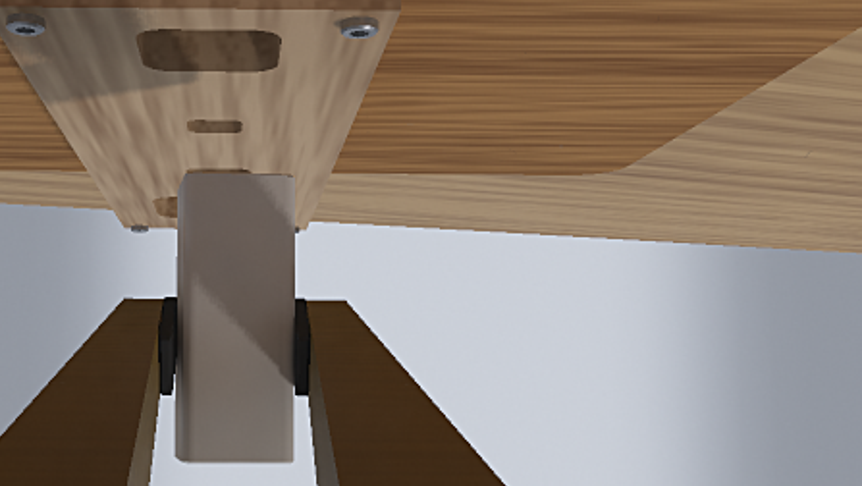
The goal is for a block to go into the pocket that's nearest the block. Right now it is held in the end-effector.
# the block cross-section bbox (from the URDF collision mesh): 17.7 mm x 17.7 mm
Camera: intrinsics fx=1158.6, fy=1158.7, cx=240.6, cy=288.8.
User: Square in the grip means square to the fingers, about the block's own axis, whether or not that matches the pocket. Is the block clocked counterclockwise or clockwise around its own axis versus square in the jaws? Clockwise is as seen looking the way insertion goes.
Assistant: clockwise
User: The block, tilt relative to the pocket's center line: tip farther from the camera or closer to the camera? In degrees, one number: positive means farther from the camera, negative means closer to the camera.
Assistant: 0
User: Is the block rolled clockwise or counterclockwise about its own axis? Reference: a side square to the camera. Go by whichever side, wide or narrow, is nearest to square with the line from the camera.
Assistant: clockwise
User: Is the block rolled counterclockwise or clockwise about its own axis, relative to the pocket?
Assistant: clockwise
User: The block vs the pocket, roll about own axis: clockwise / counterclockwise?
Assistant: clockwise
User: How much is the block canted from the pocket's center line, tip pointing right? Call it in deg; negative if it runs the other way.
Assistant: 0
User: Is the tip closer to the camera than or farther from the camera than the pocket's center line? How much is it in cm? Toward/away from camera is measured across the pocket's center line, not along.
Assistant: farther, 0.1 cm
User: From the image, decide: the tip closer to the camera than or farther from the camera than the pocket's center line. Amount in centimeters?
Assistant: farther, 0.1 cm
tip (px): (234, 182)
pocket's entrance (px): (209, 51)
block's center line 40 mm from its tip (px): (232, 428)
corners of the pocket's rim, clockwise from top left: (133, 28), (282, 30), (277, 72), (144, 71)
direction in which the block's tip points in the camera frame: [0.01, -1.00, 0.09]
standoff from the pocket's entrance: 2.2 cm
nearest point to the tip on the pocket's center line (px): (208, 181)
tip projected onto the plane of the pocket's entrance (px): (235, 54)
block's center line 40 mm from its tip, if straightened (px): (232, 428)
